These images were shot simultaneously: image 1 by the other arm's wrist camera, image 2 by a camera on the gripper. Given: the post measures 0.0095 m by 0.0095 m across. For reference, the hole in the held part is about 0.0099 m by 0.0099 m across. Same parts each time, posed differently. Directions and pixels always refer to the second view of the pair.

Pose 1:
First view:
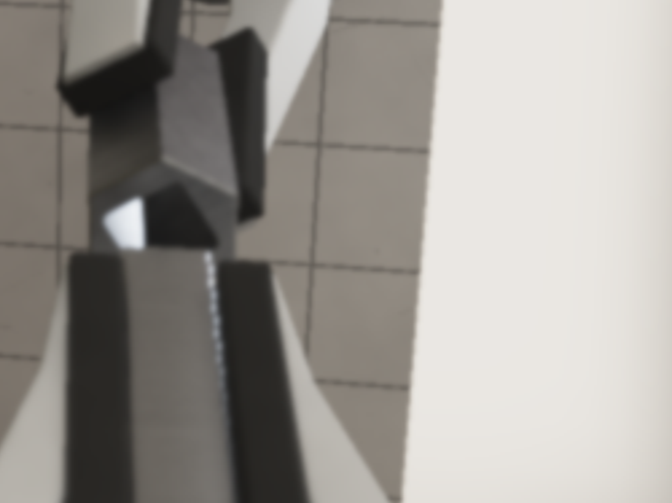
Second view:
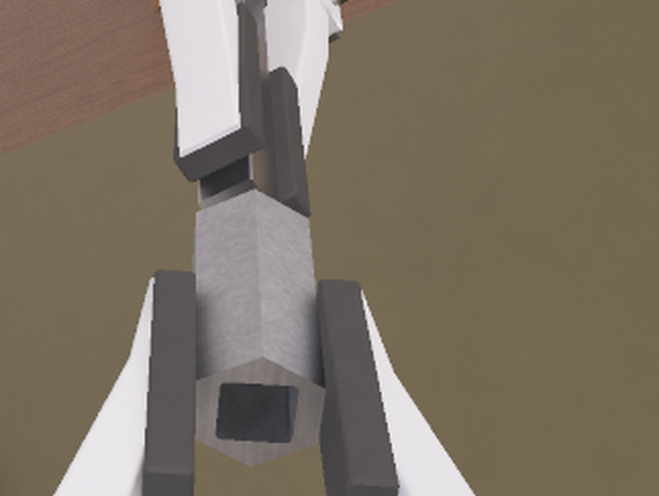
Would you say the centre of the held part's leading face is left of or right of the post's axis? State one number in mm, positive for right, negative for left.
1.4

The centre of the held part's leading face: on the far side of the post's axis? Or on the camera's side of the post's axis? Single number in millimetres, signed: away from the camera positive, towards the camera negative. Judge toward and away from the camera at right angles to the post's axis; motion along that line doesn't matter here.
-0.9

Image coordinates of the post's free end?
(239, 212)

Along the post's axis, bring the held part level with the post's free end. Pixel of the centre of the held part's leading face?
(248, 207)

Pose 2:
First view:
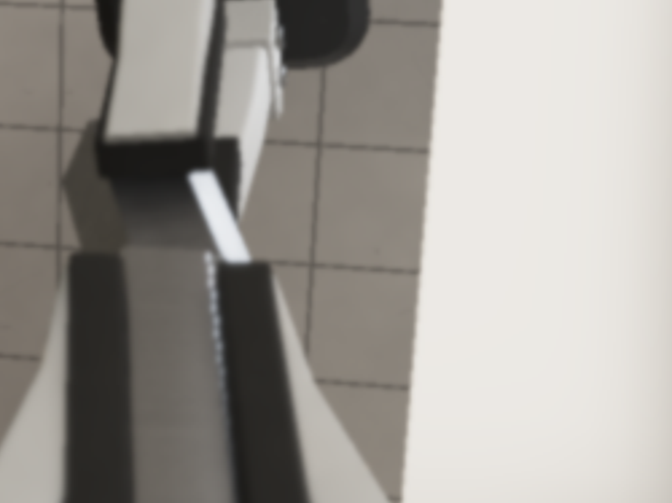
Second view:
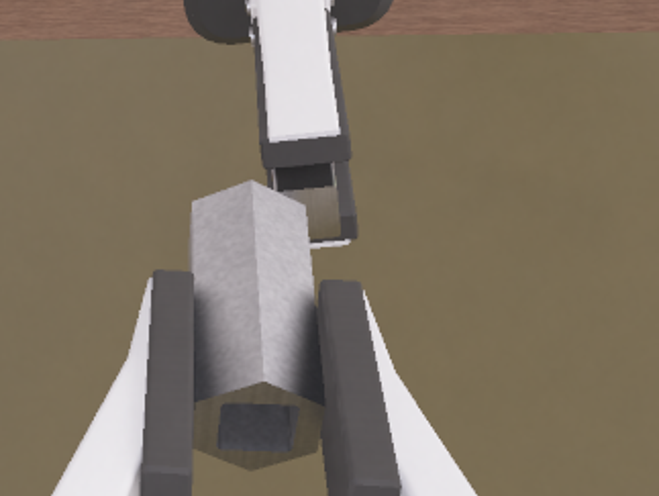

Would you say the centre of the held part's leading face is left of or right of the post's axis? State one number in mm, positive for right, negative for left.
-9.3

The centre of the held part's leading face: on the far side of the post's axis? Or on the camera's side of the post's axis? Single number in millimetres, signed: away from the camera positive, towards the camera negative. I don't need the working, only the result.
-3.6

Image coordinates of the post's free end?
(307, 214)

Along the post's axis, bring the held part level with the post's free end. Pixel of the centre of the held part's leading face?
(244, 199)

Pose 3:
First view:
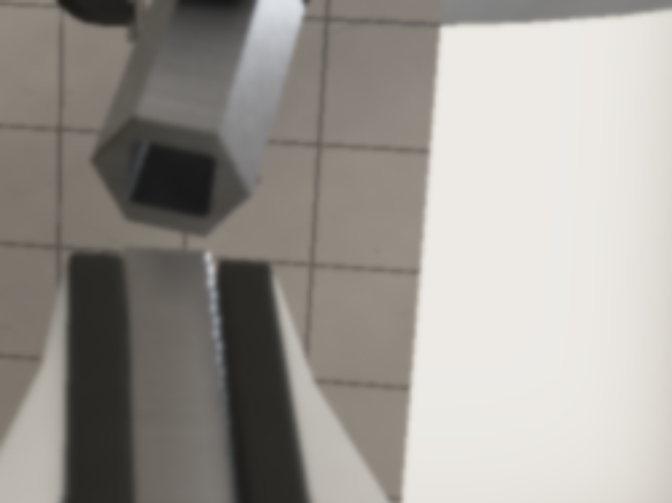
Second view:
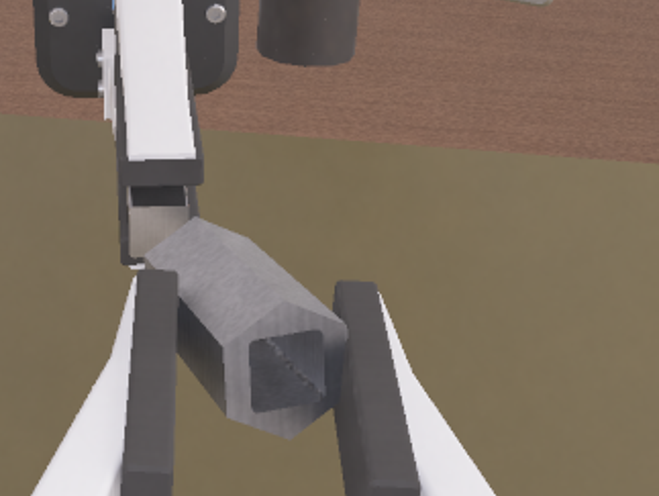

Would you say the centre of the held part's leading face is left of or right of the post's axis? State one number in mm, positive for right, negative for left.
5.2

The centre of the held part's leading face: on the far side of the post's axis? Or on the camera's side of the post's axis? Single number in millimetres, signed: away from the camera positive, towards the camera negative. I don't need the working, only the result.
-0.5

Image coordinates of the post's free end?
(159, 232)

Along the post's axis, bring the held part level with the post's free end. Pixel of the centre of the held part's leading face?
(191, 225)

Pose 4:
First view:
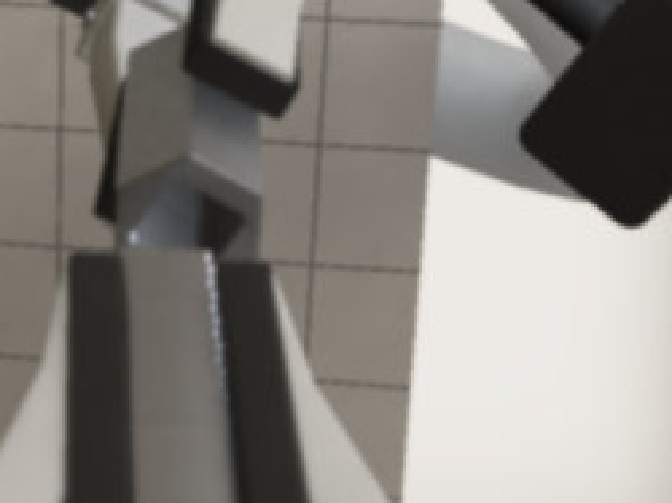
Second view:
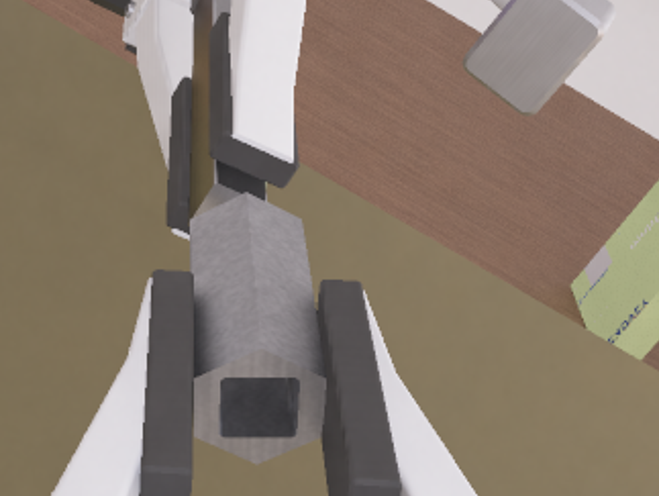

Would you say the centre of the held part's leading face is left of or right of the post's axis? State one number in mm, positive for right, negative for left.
2.5

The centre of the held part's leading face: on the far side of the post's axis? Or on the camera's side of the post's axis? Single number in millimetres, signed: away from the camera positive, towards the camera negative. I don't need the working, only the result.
-2.2

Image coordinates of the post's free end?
(227, 216)

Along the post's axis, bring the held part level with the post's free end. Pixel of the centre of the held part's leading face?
(243, 204)

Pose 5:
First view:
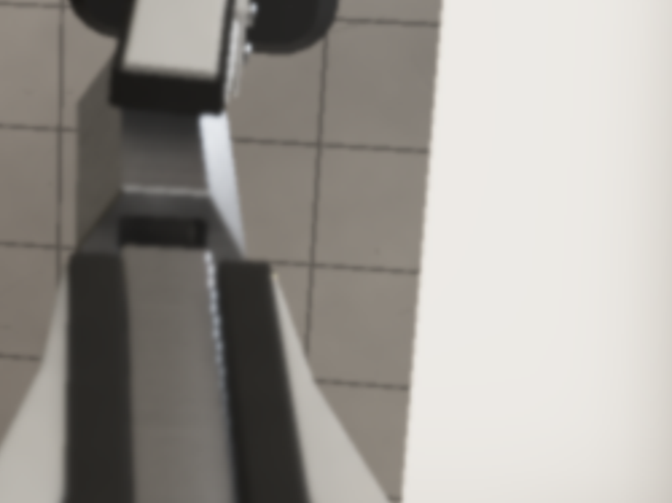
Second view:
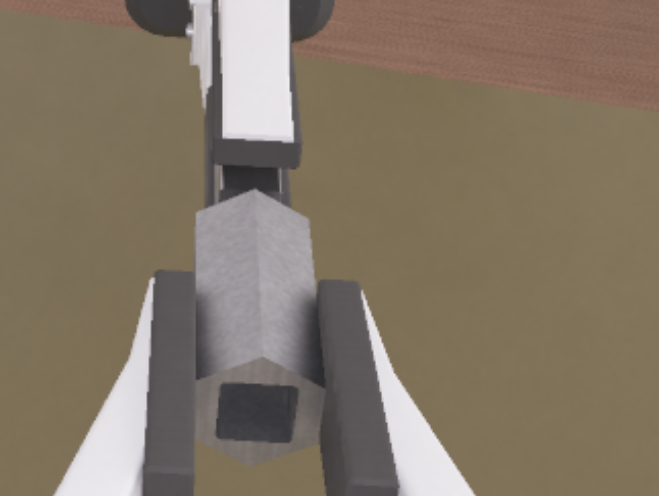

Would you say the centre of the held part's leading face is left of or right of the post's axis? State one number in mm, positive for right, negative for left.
0.0

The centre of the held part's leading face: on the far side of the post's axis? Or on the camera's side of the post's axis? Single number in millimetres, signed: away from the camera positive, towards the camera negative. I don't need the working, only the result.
0.0

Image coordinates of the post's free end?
(248, 215)

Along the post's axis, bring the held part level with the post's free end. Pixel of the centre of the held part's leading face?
(248, 215)
